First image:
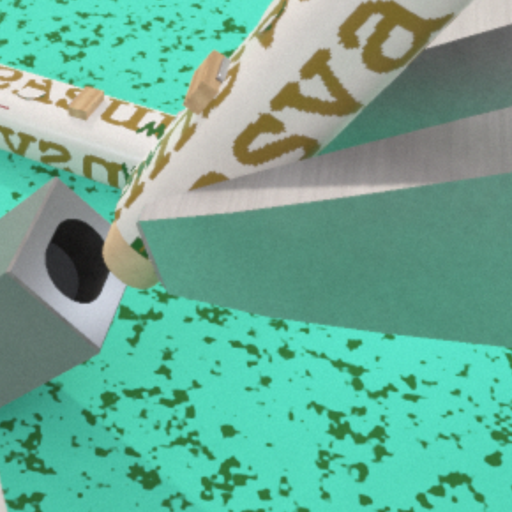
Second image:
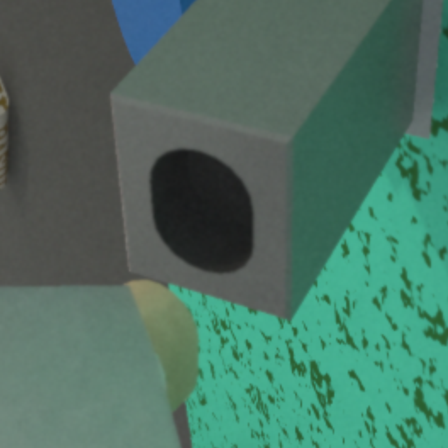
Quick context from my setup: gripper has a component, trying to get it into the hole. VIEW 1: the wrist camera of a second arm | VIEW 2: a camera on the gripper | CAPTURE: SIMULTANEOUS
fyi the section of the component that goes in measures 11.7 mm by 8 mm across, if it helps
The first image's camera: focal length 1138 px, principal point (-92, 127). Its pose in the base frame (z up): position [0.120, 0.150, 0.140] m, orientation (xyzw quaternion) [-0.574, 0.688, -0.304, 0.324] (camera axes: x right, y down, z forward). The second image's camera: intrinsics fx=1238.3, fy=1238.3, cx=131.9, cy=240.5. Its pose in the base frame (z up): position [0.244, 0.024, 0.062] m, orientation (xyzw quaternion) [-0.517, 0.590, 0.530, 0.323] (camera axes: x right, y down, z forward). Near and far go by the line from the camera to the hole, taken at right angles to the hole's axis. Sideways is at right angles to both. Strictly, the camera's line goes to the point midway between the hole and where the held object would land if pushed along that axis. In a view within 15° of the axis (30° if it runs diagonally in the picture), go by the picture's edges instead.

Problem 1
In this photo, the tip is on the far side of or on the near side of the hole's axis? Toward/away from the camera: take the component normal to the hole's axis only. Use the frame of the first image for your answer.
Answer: near side
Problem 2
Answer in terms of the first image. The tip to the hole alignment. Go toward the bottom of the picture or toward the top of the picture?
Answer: up
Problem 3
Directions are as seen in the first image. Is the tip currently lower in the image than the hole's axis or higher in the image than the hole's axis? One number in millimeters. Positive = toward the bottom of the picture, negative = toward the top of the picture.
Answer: 3.1
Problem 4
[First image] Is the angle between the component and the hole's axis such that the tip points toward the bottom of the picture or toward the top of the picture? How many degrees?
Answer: down, 12°
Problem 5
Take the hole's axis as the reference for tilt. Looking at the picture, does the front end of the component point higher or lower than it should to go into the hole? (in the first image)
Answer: lower
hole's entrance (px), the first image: (78, 260)
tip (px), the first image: (132, 254)
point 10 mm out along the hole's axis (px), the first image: (127, 228)
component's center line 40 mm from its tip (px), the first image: (344, 27)
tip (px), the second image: (160, 338)
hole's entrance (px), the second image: (201, 213)
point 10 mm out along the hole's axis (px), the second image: (146, 286)
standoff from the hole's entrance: 11.1 mm
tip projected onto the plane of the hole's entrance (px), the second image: (219, 254)
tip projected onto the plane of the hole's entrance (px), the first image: (77, 288)
